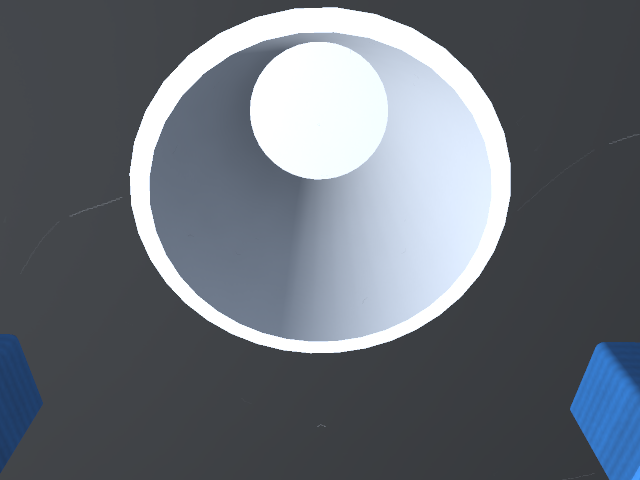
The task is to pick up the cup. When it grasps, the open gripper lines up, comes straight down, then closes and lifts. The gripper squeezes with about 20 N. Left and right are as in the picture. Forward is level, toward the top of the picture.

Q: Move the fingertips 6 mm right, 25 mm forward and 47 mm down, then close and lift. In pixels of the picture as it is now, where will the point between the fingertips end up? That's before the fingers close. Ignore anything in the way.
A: (335, 152)

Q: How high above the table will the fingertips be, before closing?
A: 41 mm

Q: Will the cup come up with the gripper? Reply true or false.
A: true
